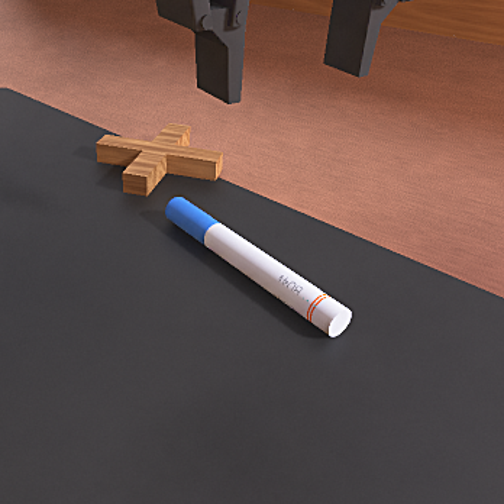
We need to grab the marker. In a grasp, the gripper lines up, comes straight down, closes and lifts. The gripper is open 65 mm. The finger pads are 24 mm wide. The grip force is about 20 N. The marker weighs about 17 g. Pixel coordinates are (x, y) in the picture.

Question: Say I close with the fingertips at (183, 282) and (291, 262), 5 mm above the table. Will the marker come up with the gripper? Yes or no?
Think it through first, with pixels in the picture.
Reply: Way in: clear.
The fingers overlap it by 11 mm from their tips.
Width at the pads: 19 mm
Once gripped, the pads press on it head-on.
Weight: about 17 g
Center of mass: (247, 258), 7 mm horizontally from the middle of where it's gripped
The pads can hold that.
Answer: Yes
